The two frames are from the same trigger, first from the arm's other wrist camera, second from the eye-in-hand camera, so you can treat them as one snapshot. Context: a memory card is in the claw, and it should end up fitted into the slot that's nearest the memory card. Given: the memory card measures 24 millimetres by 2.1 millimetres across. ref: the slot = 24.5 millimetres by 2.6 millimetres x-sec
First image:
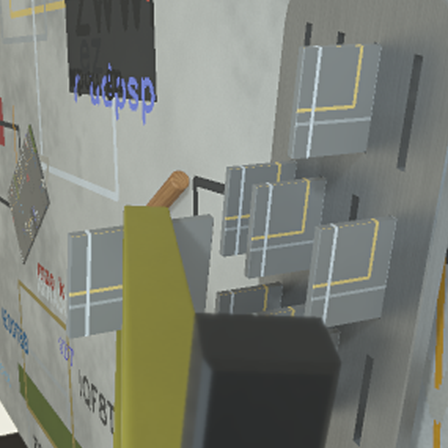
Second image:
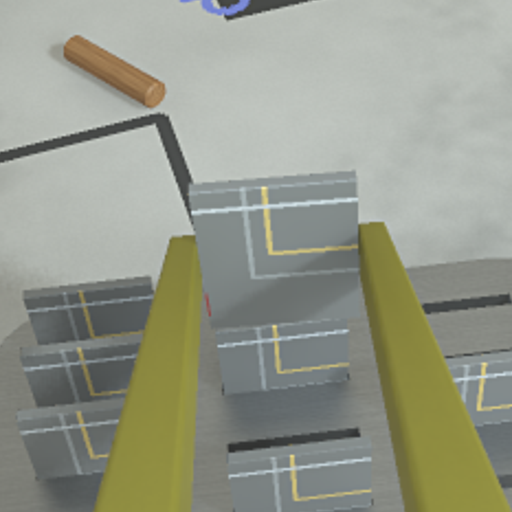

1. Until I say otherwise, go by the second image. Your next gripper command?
Turn the memory card 3° anticlockwise, as seen from its rear end. Then slide it straight in.
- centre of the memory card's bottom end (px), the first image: [207, 265]
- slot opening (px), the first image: [349, 244]
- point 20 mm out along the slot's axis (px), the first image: [275, 255]
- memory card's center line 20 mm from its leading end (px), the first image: [122, 278]
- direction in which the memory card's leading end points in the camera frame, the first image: [0.92, -0.12, 0.36]
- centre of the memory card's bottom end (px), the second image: [285, 318]
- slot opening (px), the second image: [294, 441]
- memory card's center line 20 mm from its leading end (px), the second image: [277, 237]
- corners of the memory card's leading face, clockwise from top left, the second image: [210, 319], [358, 307], [359, 317], [211, 329]
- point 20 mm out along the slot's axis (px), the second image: [289, 379]
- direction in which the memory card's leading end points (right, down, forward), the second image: [0.06, 0.71, 0.70]
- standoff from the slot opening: 37.4 mm
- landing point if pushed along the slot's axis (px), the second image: [294, 442]
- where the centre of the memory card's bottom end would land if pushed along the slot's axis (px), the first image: [349, 244]
